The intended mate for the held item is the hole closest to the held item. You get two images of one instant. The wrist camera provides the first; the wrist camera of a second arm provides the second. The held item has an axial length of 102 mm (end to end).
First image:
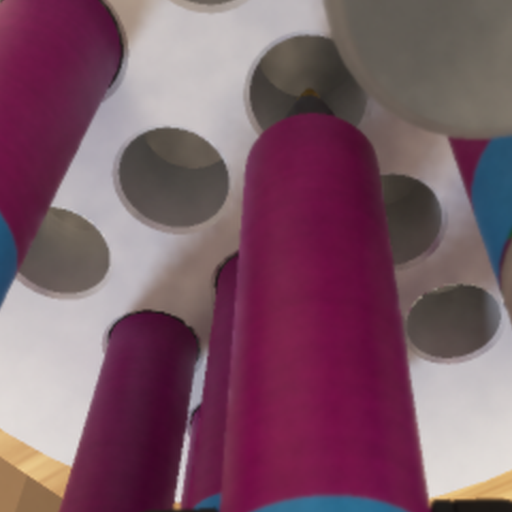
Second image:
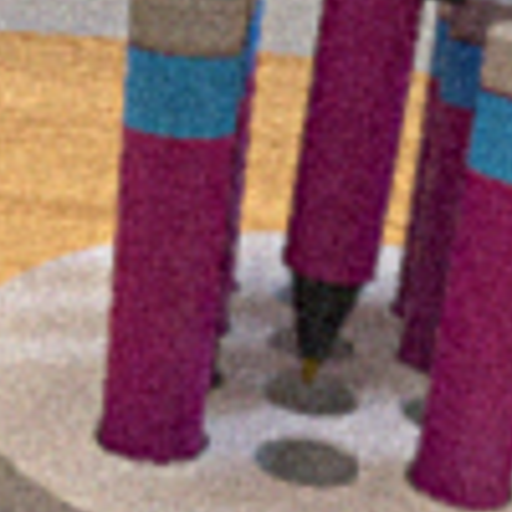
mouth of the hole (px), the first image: (308, 98)
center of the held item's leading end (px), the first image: (308, 93)
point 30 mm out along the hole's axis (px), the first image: (311, 190)
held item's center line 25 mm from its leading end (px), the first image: (312, 184)
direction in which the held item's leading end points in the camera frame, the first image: [-0.02, -0.73, 0.69]
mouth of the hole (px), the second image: (310, 393)
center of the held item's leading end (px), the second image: (306, 383)
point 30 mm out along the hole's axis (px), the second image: (331, 245)
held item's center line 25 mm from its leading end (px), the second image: (330, 257)
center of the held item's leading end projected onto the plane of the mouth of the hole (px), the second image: (305, 395)
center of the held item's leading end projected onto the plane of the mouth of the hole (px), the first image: (308, 87)

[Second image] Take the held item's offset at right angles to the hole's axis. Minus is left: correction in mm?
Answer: 0.9 mm

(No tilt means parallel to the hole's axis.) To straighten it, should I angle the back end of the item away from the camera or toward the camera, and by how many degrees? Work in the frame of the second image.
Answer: Toward the camera, 5 degrees

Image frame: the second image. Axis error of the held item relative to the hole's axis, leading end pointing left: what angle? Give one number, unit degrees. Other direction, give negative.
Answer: 2

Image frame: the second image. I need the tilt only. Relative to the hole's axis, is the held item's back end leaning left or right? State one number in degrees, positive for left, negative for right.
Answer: -2

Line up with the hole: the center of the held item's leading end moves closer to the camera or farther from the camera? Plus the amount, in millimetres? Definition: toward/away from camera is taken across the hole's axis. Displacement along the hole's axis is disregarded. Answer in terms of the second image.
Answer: 1.6 mm farther

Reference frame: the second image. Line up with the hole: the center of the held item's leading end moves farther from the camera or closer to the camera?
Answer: farther
